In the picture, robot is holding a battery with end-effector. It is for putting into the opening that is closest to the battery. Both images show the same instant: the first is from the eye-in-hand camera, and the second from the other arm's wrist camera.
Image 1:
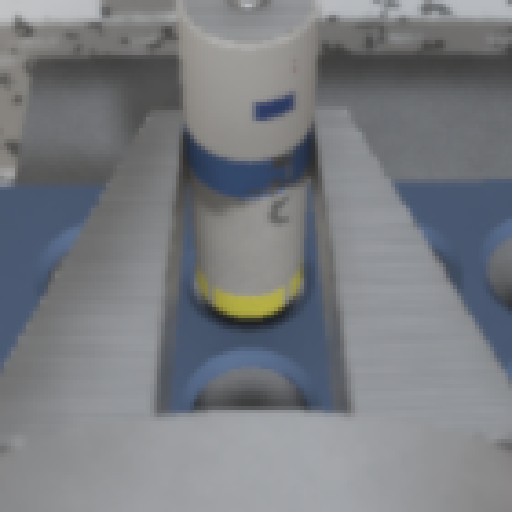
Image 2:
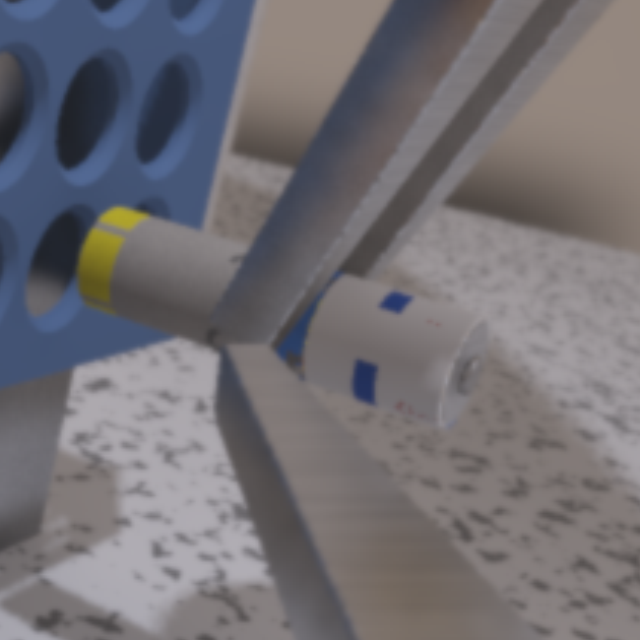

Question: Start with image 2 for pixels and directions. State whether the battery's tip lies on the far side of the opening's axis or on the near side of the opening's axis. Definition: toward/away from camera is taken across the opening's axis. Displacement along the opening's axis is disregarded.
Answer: Near side
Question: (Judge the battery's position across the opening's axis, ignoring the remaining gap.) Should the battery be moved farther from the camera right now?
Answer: Yes
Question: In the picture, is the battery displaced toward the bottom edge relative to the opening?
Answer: No
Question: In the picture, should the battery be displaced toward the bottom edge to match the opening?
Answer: Yes
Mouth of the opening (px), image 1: (248, 274)
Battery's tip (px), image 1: (249, 272)
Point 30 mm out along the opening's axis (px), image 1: (247, 174)
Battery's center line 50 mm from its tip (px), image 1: (248, 75)
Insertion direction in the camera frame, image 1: [0.00, 0.63, 0.78]
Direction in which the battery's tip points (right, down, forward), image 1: [0.00, 0.63, 0.78]
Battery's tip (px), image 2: (104, 256)
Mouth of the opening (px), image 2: (64, 268)
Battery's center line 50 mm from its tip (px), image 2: (372, 343)
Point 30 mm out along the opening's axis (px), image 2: (210, 317)
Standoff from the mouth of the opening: 7.6 mm
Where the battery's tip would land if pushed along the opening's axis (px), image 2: (69, 245)
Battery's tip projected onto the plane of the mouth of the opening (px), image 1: (249, 295)
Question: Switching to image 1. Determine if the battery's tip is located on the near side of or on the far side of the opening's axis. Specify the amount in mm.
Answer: Near side, 4.4 mm
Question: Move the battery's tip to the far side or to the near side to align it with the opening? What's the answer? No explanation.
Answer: Far side
